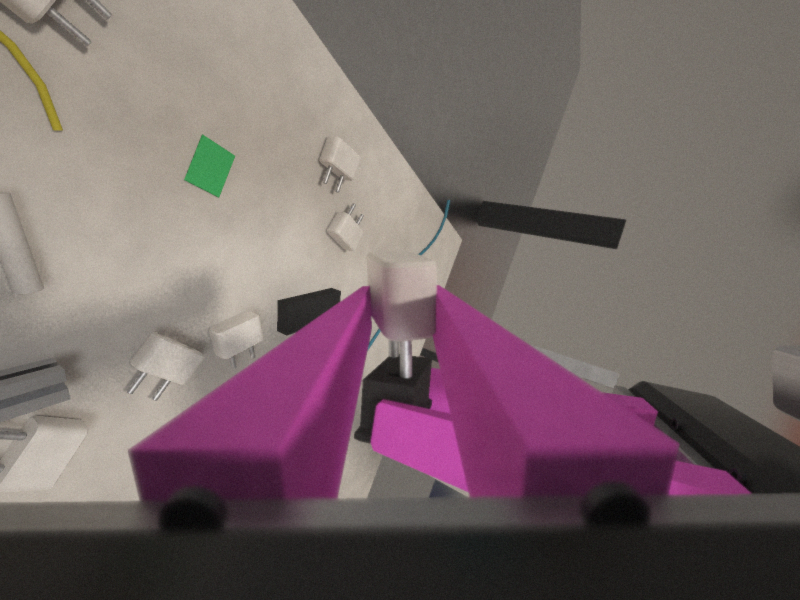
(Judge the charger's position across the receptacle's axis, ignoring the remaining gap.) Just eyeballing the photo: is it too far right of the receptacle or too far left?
It's too far left.
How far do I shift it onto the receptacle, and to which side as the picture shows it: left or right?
0.8 mm to the right
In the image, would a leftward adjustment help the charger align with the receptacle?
No
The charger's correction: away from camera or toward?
Away from the camera.
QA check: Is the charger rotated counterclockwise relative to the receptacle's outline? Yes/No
Yes
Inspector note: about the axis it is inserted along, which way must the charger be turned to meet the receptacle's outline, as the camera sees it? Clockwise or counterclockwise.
clockwise
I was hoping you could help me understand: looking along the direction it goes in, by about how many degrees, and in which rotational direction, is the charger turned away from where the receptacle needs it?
29° counterclockwise
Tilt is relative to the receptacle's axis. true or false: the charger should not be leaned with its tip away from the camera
true
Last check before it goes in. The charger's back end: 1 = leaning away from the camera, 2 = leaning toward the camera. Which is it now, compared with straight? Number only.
2
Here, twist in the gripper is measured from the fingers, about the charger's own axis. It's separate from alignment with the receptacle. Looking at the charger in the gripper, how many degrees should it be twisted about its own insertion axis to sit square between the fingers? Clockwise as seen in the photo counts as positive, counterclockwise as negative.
14°
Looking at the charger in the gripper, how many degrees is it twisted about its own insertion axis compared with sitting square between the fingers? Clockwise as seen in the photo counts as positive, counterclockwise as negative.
-14°
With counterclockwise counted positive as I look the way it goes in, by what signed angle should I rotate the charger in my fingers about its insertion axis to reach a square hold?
-14°
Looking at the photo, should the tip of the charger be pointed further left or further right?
It should be pointed further left.
